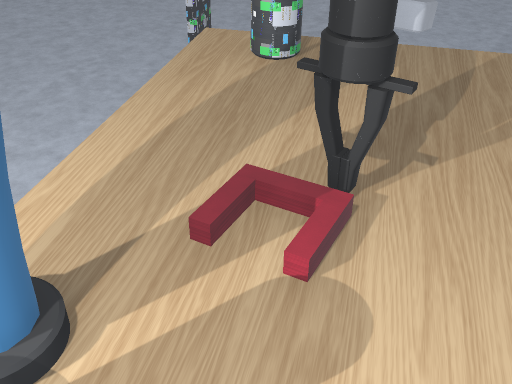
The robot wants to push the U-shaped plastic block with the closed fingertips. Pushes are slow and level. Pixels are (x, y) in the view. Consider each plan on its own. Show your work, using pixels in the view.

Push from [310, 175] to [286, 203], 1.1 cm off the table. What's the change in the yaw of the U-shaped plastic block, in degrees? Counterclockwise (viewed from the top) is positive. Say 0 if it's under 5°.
Center of mass: [278, 210]
Looking along the push, its line passes 0.1 cm left of the center of mass.
That leaves almost no lever to turn it.
Answer: 0

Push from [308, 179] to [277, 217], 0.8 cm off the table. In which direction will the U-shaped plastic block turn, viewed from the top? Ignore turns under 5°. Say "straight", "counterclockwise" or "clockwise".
Center of mass: [278, 210]
Looking along the push, its line passes 0.1 cm left of the center of mass.
That leaves almost no lever to turn it.
Answer: straight
